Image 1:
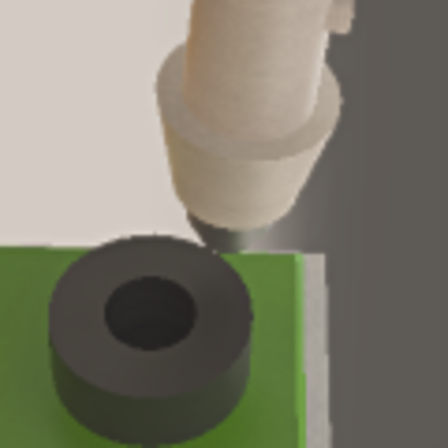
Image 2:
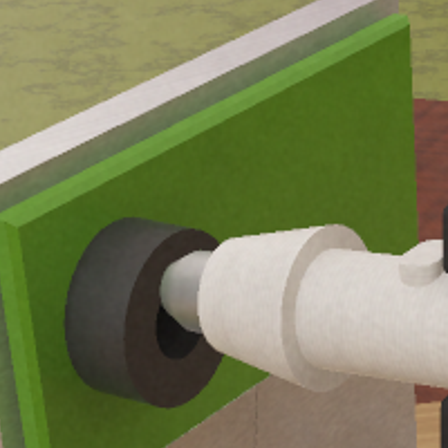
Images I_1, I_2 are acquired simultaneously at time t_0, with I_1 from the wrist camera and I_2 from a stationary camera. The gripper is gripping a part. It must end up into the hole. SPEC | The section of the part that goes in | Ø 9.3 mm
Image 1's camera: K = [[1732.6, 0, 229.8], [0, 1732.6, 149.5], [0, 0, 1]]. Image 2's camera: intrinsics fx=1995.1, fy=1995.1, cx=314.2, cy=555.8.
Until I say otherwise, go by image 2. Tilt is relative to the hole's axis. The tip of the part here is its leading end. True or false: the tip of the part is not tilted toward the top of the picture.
True

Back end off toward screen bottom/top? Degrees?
Toward screen top, 3.7°

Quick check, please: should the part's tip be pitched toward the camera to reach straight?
Yes

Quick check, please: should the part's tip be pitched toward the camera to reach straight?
Yes

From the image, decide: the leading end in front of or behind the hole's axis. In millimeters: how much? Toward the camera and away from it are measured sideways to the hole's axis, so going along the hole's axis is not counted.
In front, 10 mm

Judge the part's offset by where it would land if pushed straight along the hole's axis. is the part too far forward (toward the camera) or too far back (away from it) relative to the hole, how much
too far forward, 10 mm
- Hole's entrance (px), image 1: [150, 312]
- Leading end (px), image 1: [226, 231]
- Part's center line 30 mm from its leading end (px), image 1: [258, 27]
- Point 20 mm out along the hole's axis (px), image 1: [149, 188]
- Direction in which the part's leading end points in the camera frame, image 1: [-0.10, 0.68, 0.73]
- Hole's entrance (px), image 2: [181, 319]
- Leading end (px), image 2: [177, 288]
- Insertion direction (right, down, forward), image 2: [-0.83, -0.24, 0.51]
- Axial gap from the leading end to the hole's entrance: 6 mm
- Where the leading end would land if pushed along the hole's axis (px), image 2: [139, 279]
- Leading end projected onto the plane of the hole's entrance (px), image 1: [225, 264]

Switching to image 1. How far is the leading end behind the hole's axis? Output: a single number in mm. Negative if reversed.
7
